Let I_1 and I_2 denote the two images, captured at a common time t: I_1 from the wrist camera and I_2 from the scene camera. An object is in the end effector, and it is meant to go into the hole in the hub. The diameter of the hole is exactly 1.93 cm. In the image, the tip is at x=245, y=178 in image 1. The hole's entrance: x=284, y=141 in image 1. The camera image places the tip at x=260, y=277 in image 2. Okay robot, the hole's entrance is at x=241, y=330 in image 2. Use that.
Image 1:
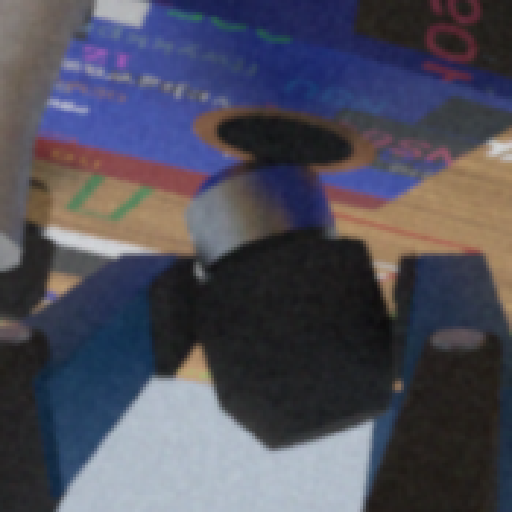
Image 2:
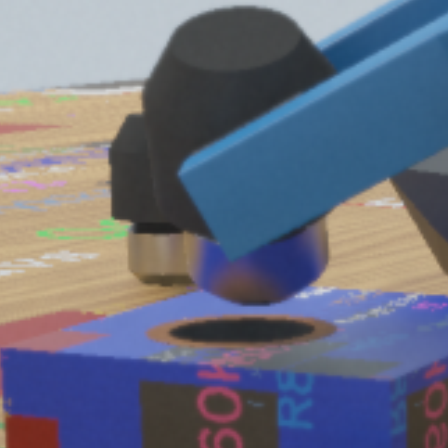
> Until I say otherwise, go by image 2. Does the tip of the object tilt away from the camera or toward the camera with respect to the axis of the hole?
away
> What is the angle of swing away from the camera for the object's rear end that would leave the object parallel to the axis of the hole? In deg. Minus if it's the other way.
26
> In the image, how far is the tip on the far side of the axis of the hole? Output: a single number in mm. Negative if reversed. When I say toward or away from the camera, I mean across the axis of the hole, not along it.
4
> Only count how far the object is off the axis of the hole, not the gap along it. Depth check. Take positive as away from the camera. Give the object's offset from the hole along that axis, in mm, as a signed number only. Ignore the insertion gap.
+4
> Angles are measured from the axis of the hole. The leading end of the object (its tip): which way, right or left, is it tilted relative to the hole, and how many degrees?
Right, 4°
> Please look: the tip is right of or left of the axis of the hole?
right
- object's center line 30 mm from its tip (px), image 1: x=316, y=391
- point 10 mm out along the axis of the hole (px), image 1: x=272, y=211
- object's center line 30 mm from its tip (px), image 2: x=239, y=75
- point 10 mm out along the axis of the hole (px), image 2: x=239, y=254
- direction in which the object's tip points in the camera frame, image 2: [0.05, 0.74, 0.67]
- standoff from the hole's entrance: 6 mm
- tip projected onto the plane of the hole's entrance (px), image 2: x=261, y=325
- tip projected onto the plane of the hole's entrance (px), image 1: x=253, y=133
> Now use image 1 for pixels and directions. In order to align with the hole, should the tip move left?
no
